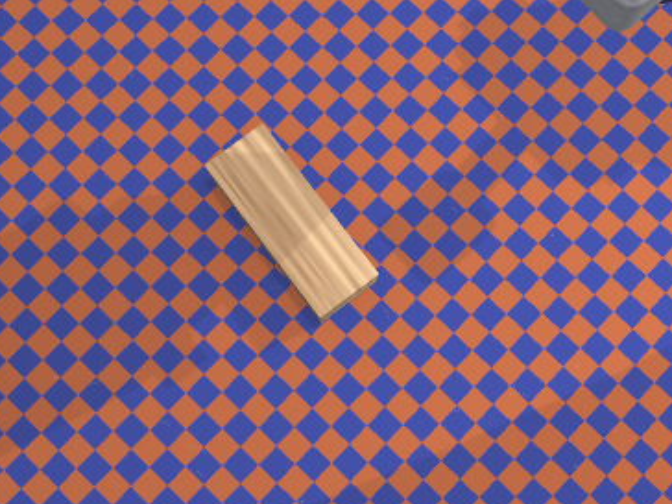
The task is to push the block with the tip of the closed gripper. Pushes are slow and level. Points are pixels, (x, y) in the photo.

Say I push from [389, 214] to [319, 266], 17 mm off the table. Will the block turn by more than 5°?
Yes
